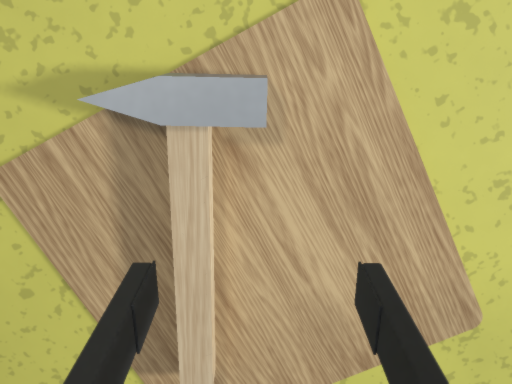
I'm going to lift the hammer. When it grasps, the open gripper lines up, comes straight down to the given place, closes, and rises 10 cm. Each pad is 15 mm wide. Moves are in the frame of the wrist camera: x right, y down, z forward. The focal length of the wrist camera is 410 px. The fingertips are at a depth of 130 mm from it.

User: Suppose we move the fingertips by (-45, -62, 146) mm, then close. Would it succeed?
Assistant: Yes.

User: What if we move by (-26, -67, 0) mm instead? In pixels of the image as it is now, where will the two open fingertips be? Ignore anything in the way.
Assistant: (77, 70) and (275, 70)

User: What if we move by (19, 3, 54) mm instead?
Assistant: (227, 261) and (368, 261)

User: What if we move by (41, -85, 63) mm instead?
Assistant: (275, 70) and (410, 71)

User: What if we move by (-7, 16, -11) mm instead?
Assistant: (124, 346) and (341, 346)

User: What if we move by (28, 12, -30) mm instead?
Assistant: (242, 358) and (500, 359)

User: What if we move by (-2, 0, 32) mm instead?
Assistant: (171, 264) and (330, 265)
